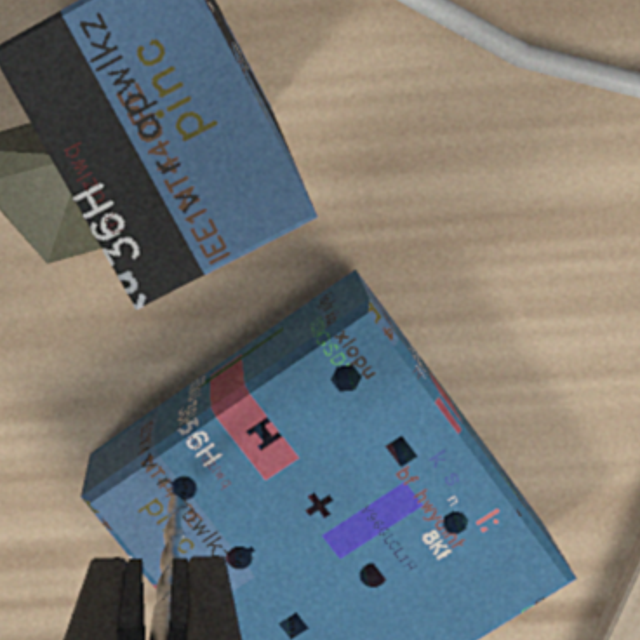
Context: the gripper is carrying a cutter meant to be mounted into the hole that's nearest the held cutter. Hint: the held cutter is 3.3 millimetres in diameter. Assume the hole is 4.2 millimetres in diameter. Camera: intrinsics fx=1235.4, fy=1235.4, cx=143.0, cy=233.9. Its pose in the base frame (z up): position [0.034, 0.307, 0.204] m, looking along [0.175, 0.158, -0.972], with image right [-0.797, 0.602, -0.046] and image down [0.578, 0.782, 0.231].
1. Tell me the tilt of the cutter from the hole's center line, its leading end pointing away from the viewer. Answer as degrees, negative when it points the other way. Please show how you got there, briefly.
Leading end at (178, 502)
30 mm back along its center line: (166, 602)
If it were straight, that would be at (174, 601)
The difference has a component of 1.3 px away from the viewer
At about 6.75 px/mm, that's 1.3 / 6.75 = 0.2 mm
Its back end leans asin(0.2 / 30) = 0° that way
Answer: 0
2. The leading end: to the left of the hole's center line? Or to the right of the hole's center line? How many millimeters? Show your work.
Leading end at (178, 502), hole at (183, 488)
Gap along the axis ≈ 5.3 mm
Pushed straight in, it lands at (179, 488)
Its miss has a component of 4.4 px to the left
Scale that way ≈ 6.2 px/mm
Offset = 4.4 / 6.2 = 0.7 mm
Answer: 0.7 mm left
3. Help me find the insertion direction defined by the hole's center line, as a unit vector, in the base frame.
[0.00, 0.00, -1.00]
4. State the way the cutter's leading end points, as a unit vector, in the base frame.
[-0.03, 0.02, -1.00]
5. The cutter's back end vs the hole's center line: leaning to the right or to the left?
Left
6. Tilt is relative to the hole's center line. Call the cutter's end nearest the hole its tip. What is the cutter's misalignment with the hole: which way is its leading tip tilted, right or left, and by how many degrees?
Right, 2 degrees
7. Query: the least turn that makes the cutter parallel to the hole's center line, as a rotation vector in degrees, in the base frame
[-1, -2, 0]
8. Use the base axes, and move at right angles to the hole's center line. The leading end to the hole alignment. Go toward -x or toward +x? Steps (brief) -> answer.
Move to the right ≈ 0.7 mm, along [-0.78, 0.62, 0.00]
Move away from the viewer ≈ -0.1 mm, along [0.62, 0.78, 0.00]
x: 0.7 × -0.78 + -0.1 × 0.62 = -0.6 mm
Answer: -x
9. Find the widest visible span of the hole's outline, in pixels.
26
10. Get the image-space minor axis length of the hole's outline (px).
24
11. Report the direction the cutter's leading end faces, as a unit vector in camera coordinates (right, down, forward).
[0.08, -0.24, 0.97]
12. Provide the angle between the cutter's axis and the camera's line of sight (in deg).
26
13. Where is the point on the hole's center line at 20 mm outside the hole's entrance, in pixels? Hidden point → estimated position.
(181, 547)
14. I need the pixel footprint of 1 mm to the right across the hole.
6.2
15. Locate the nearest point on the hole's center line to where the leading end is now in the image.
(183, 502)
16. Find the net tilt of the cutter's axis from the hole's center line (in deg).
2
